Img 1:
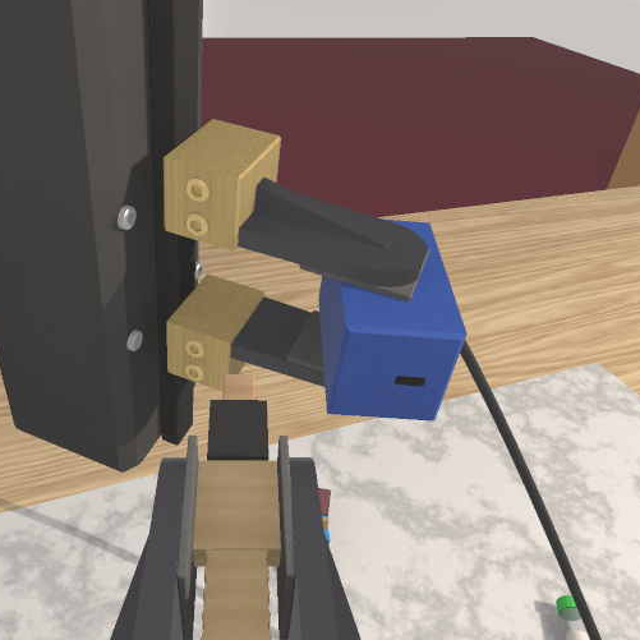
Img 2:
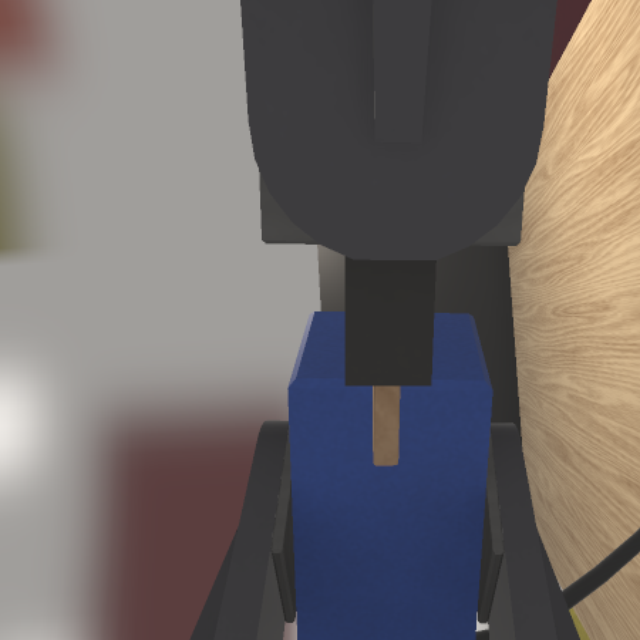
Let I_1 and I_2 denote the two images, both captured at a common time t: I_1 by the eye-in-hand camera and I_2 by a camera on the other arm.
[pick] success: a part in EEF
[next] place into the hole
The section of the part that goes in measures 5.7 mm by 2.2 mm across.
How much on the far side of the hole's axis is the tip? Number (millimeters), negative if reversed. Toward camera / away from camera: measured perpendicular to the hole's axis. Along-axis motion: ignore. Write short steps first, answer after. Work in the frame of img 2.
Img 2: tip at [384, 449], hole at [393, 332]
Img 1: tip at [238, 378], hole at [410, 381]
Let g be the gap along the axis, d the offset away from img 2's camera, and s the offset to the right in img 2
s ≈ -0.7 mm
In img 2 it looks -10.8 mm out along the axis: 0.91 g + 0.41 d = -10.8
In img 1 it looks -31.3 mm across the axis (right is positive): 0.93 d - 0.36 s = -31.3
Solving: g = 3.4 mm, d = -33.9 mm
Answer: -33.9

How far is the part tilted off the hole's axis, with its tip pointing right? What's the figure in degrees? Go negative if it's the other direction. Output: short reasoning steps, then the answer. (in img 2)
Tip at [384, 449]
10 mm back along its center line: [386, 349]
If it were straight, that would be at [386, 351]
The difference has a component of 0.4 px right
At about 11.34 px/mm, that's 0.4 / 11.34 = 0.0 mm
Its tail end leans asin(0.0 / 10) = 0° that way
Answer: 0

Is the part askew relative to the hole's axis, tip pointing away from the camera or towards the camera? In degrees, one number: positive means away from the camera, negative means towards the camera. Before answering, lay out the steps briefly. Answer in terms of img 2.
If it were straight, the part would be seen about 57° from end-on
It's seen about 59° from end-on
Its tail end leans 59 - 57 = 2° away from the camera, so its tip points towards the camera
Answer: -2

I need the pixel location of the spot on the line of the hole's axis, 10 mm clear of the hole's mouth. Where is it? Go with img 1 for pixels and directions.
[418, 419]

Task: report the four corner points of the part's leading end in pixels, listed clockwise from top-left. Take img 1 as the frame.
[223, 374], [254, 374], [253, 382], [223, 382]

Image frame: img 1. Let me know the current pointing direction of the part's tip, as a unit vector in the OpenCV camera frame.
[-0.03, -0.64, 0.76]

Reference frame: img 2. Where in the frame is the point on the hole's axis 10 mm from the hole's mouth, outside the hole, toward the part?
[394, 263]

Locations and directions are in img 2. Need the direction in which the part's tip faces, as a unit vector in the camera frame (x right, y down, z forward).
[-0.03, 0.95, 0.30]

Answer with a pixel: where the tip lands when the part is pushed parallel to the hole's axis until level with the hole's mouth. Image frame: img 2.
[384, 478]

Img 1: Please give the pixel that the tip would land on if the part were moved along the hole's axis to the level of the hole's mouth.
[239, 366]
